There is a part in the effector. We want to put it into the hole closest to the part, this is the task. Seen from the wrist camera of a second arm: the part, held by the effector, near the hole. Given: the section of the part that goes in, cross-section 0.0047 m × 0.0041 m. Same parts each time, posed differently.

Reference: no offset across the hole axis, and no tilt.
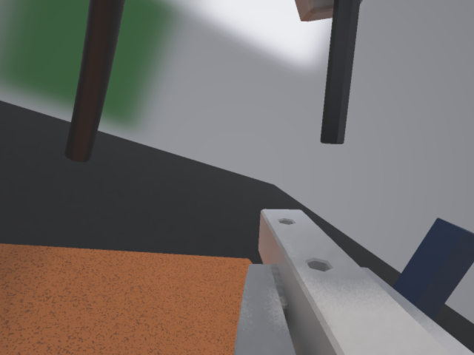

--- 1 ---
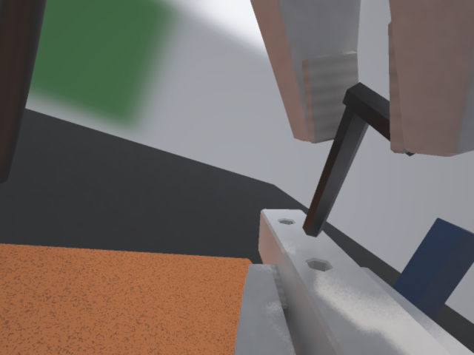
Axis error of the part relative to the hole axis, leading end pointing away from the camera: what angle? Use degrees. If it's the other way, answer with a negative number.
29
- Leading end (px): (311, 230)
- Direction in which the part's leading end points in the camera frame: [-0.06, 0.75, 0.66]
